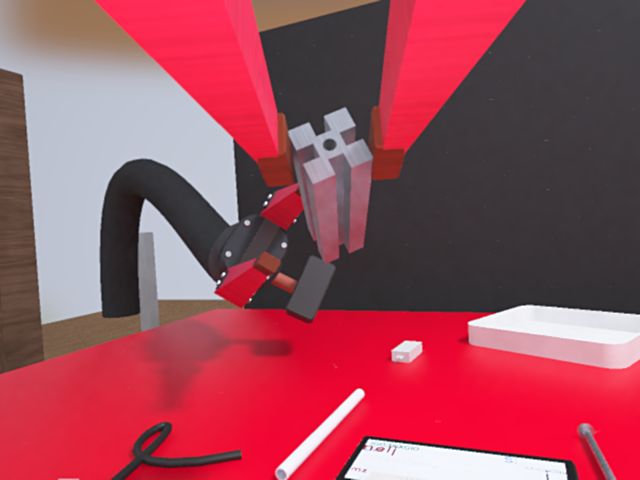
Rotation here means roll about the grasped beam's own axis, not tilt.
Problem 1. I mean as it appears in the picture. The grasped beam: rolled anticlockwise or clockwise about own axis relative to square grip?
Anticlockwise
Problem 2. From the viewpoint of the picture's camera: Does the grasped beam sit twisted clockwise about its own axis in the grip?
No
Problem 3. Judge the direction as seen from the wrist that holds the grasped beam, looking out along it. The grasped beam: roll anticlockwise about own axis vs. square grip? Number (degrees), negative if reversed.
+21
